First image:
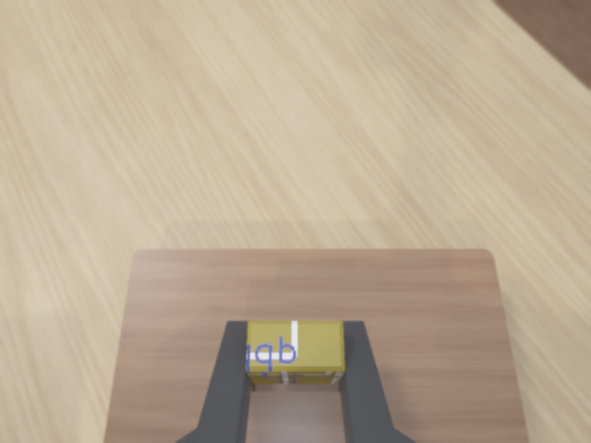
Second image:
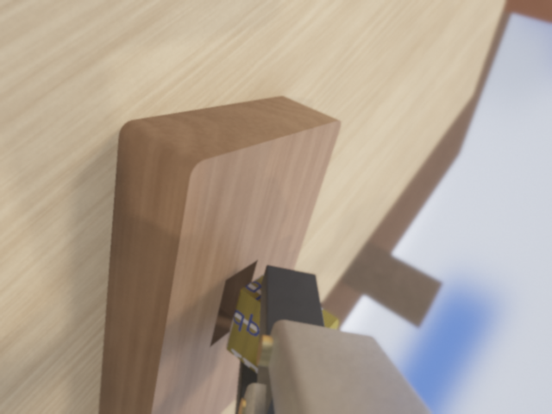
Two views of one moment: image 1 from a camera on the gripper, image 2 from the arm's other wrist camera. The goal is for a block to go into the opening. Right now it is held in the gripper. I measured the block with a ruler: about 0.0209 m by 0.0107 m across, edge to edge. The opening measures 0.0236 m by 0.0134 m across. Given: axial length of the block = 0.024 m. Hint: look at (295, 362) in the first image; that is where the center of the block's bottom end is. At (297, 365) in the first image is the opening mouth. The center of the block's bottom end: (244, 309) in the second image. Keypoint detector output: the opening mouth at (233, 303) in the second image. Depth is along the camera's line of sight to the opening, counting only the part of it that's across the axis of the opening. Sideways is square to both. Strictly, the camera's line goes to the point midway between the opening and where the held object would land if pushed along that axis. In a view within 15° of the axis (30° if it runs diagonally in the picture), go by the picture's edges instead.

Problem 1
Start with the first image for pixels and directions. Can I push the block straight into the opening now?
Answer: Yes. It's lined up and straight, so slide it straight in.
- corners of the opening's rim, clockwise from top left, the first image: (253, 339), (340, 339), (342, 391), (251, 391)
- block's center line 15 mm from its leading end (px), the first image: (295, 352)
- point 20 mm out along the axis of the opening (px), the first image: (297, 351)
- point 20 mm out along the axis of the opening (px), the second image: (294, 346)
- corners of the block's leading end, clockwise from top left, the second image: (240, 289), (262, 274), (247, 327), (226, 343)
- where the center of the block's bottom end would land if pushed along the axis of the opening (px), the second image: (234, 302)
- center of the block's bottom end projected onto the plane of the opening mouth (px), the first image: (295, 364)

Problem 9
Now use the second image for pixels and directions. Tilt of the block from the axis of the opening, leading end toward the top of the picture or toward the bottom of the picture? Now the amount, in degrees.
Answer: 0°
